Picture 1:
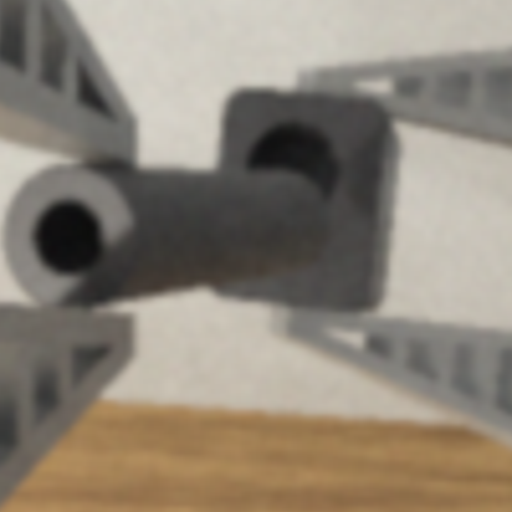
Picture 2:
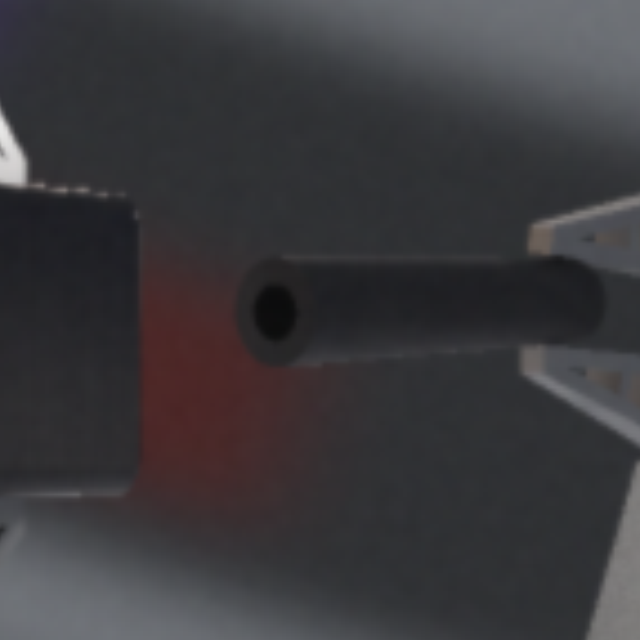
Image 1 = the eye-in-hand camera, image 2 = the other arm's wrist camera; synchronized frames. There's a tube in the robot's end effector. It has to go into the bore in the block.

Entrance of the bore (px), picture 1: x=292, y=168
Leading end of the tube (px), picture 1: x=281, y=223
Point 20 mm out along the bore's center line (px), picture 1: x=275, y=155
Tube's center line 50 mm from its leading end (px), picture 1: x=155, y=231
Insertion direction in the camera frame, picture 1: [0.16, -0.02, 0.99]
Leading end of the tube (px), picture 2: x=274, y=312
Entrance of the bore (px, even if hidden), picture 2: x=75, y=386
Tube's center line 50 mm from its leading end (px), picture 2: x=493, y=303
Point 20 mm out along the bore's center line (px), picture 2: x=212, y=389
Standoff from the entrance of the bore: 28 mm
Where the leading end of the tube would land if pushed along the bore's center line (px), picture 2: x=89, y=300
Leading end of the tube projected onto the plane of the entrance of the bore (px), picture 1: x=304, y=234
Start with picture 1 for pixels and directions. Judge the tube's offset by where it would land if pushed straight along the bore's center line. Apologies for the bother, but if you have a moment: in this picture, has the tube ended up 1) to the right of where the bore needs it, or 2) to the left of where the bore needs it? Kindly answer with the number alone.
1
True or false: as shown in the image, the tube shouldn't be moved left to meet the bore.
False
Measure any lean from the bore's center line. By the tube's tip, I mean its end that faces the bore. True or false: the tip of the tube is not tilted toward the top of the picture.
False
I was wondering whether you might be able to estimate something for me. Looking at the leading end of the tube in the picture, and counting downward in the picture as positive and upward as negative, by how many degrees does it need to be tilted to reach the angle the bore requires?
+4°
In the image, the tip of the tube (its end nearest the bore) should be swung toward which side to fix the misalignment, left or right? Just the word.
left
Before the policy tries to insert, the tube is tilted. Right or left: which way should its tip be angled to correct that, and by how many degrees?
Left, 8 degrees
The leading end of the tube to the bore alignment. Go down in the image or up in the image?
Up
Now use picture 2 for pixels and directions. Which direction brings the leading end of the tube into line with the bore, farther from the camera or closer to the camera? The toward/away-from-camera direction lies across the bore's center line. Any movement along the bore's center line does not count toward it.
Farther
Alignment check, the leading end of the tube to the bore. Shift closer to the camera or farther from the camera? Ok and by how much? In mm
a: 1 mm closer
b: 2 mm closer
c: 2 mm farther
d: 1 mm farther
c
